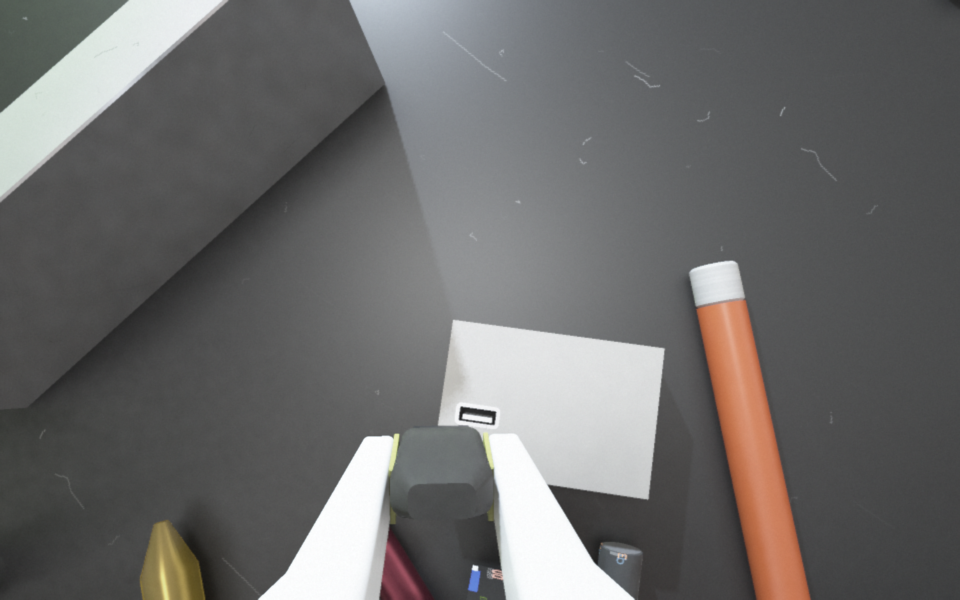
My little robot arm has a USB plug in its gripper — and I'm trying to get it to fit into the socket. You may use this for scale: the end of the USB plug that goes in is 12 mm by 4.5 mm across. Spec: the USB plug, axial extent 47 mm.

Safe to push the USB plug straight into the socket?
Not yet. Swing the USB plug's rear end 6° left and 6° up in the image, pivoting on its tip. Twist it 8° clockwise, as seen from its rear end. Shift the USB plug 3.8 mm right and 0.5 mm down in the image. Then guide it straight in.
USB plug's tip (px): [441, 435]
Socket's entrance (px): [477, 415]
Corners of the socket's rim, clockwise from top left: [460, 405], [497, 411], [495, 425], [457, 420]
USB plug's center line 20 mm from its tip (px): [441, 457]
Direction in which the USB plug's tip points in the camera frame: [-0.06, 0.01, 1.00]

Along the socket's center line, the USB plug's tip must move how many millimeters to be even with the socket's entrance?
Unclear from nearly end-on: roughly 63 to 85 mm. A look from the side would settle it.
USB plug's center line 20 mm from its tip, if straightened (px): [429, 446]
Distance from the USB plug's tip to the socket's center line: 3.8 mm
